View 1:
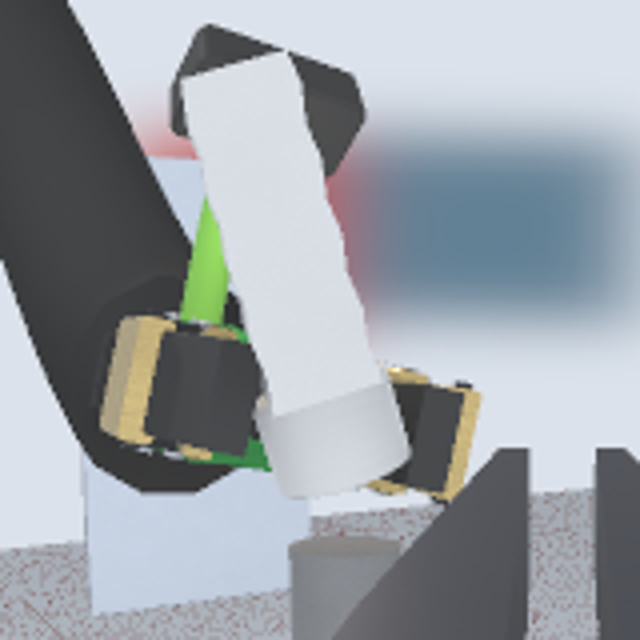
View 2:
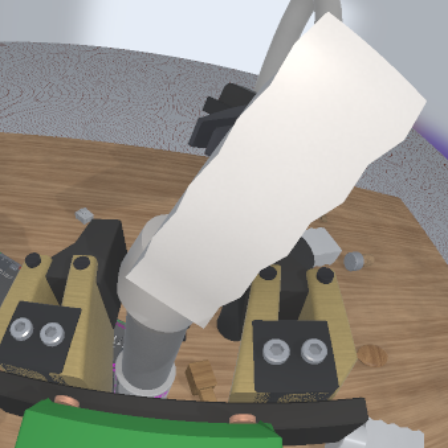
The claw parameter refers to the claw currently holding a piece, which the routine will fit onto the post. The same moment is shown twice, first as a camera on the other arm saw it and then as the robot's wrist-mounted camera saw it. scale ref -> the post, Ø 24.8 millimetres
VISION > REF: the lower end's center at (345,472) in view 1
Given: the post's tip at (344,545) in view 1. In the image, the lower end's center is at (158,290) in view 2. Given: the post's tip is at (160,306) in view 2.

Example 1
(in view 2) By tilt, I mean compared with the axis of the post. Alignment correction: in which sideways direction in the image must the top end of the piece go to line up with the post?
Left
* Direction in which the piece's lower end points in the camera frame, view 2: [-0.52, 0.63, 0.57]

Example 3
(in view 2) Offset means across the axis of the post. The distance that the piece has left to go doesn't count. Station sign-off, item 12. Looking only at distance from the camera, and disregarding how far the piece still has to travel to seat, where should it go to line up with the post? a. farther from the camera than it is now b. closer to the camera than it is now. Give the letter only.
a

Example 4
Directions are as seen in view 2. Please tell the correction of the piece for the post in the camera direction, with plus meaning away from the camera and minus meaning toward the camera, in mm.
+5.2 mm
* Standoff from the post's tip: 15.5 mm
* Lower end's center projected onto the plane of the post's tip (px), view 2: (153,316)
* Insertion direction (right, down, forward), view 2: [-0.23, 0.73, 0.65]
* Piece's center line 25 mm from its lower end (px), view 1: (312,365)
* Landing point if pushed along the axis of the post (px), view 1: (345,541)
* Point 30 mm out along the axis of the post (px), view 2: (174,251)
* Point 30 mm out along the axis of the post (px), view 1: (344,408)
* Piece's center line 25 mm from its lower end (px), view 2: (197,244)
